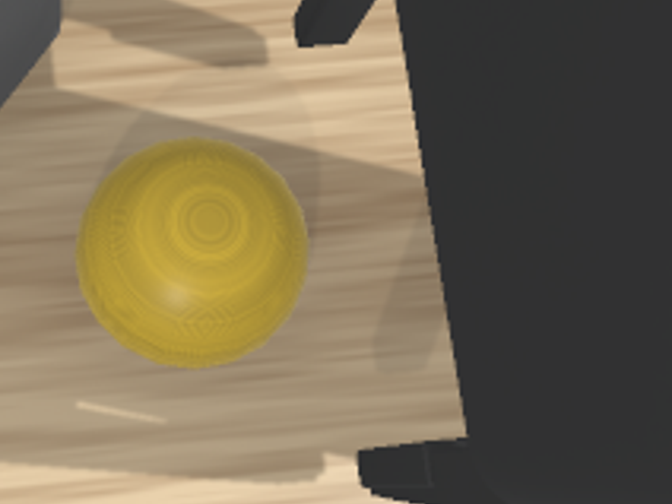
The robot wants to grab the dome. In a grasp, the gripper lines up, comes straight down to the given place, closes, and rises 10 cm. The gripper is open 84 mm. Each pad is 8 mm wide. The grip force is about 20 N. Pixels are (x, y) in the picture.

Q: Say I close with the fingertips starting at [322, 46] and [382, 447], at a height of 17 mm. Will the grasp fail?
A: Yes.
